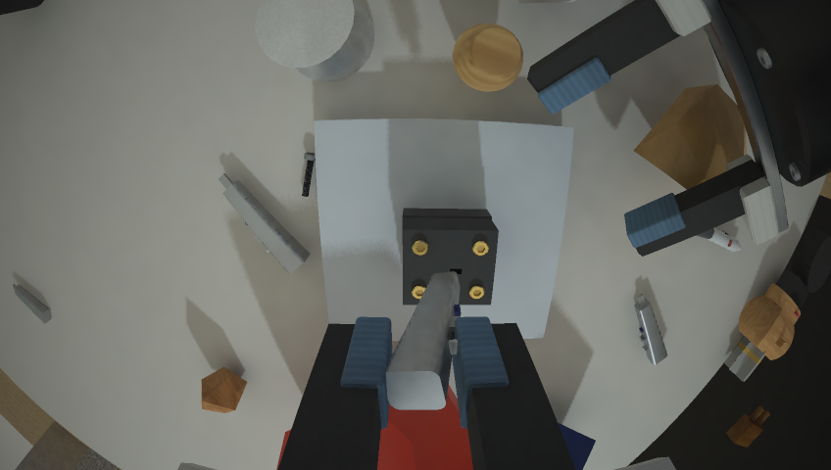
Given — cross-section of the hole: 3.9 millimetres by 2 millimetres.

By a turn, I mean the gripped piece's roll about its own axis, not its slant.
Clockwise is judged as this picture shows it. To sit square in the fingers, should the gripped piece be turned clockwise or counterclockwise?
clockwise
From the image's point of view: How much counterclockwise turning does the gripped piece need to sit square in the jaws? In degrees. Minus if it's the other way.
-12
